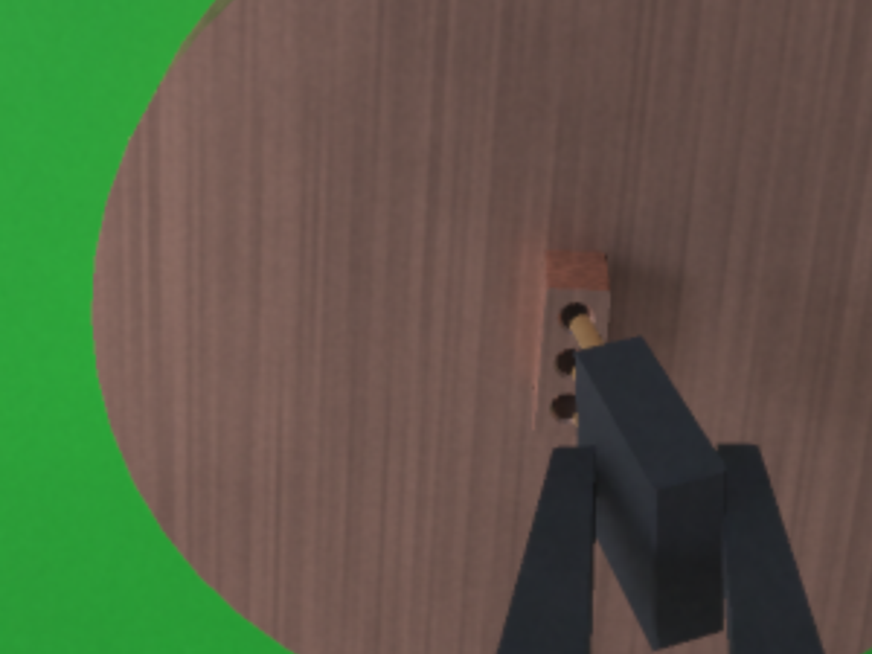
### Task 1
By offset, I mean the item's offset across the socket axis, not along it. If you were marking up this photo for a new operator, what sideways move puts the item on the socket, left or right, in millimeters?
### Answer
Left, 0.9 mm
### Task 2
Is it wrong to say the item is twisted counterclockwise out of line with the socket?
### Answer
No
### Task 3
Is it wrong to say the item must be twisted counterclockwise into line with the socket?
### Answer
Yes
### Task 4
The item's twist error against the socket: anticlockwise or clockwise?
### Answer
The twist error is anticlockwise.
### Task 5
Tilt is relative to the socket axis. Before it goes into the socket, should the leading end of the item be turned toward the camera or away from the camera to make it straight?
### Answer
away
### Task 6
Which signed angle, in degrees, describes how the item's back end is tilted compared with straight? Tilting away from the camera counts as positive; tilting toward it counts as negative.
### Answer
+3°
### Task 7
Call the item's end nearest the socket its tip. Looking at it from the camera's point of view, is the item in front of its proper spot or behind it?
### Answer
front
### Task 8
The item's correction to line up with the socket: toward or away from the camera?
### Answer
Away
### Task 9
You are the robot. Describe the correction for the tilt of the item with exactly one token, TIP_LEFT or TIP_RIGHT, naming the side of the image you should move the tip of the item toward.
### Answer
TIP_RIGHT
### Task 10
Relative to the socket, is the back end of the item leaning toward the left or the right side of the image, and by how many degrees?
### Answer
Toward the right side, 16 degrees
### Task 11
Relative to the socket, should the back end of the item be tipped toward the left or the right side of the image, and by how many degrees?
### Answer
Toward the left side, 16 degrees
